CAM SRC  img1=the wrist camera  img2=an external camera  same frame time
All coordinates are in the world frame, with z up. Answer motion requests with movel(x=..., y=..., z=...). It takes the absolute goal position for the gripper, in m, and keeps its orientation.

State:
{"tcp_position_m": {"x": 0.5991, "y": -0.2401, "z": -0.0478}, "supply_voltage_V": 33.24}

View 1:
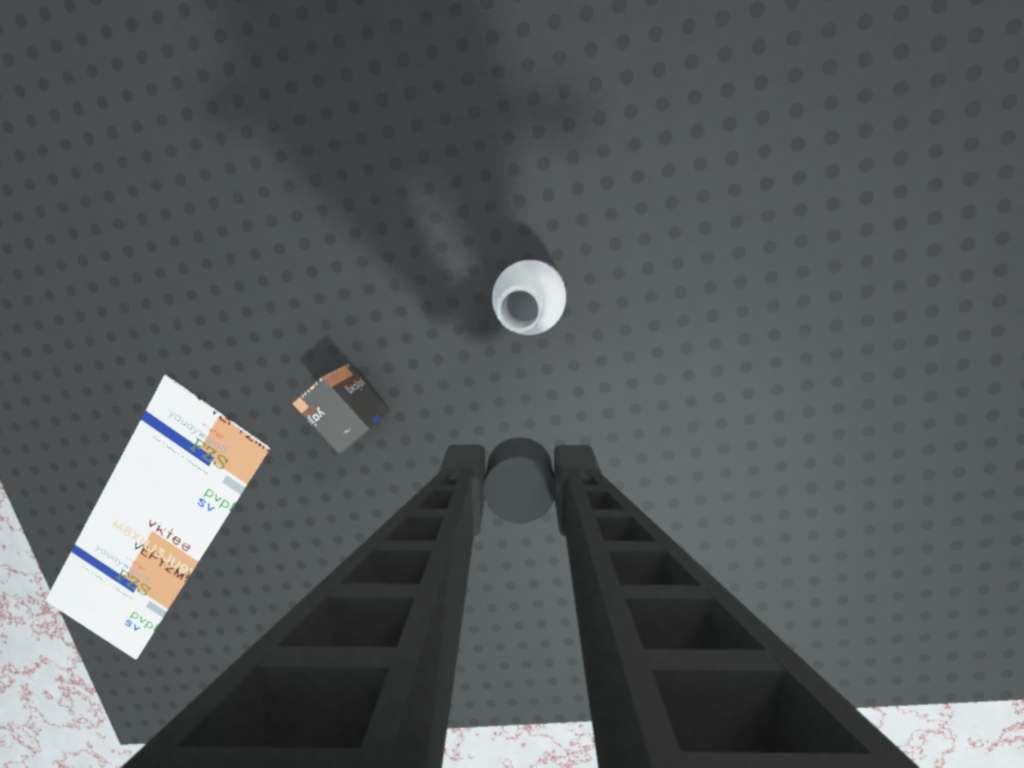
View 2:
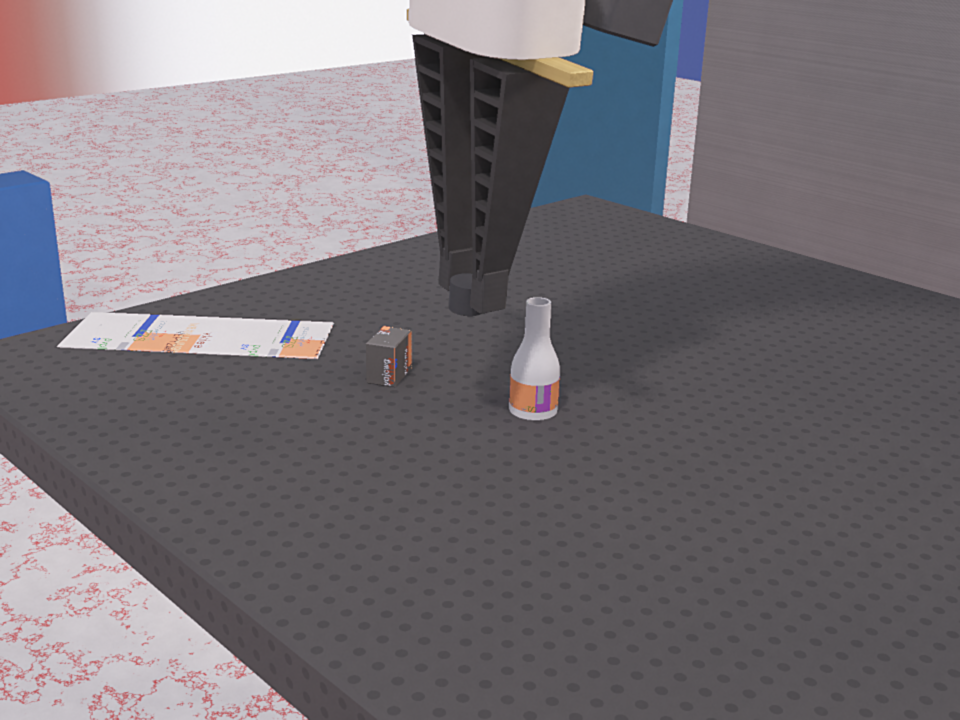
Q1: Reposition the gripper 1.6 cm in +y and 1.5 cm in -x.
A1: movel(x=0.5841, y=-0.2241, z=-0.0478)
